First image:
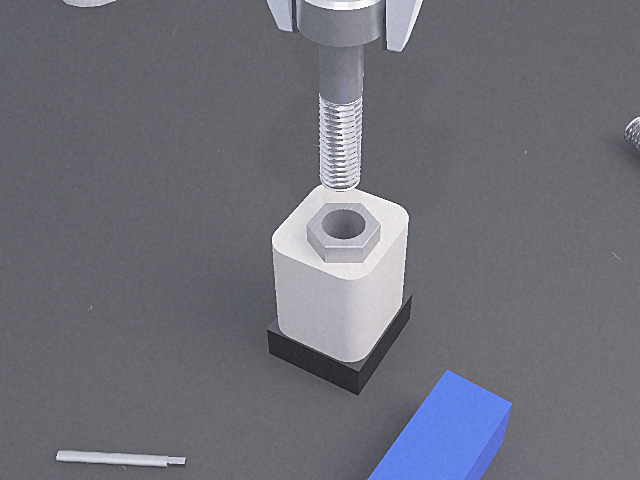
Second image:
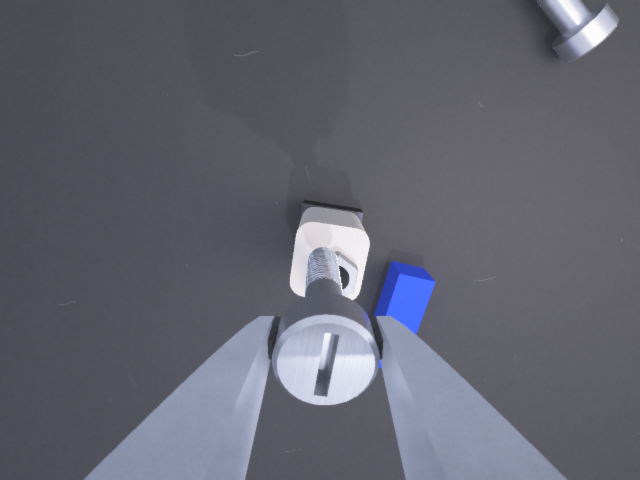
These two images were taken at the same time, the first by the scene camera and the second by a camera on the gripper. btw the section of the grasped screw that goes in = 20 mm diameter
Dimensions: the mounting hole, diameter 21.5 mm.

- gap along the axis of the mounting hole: 10.9 mm
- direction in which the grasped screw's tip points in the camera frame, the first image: [0.01, 0.71, 0.71]
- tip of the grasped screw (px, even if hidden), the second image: (322, 260)
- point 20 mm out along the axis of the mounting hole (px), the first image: (343, 192)
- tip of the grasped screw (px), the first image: (339, 179)
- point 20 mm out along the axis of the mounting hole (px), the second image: (336, 290)
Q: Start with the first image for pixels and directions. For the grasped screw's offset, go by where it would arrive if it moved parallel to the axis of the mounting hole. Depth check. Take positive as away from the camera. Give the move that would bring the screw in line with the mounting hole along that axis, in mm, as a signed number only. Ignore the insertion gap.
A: -20.3
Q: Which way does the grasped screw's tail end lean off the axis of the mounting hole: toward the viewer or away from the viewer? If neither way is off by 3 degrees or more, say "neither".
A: neither
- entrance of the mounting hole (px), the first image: (343, 224)
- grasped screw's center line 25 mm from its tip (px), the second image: (323, 274)
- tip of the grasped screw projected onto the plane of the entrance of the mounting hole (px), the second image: (322, 254)
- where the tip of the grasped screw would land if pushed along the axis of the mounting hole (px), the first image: (339, 196)
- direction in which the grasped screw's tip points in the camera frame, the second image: [-0.02, -0.30, 0.95]
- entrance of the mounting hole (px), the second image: (334, 278)
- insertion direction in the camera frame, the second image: [-0.01, -0.29, 0.96]
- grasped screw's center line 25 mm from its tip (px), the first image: (340, 139)
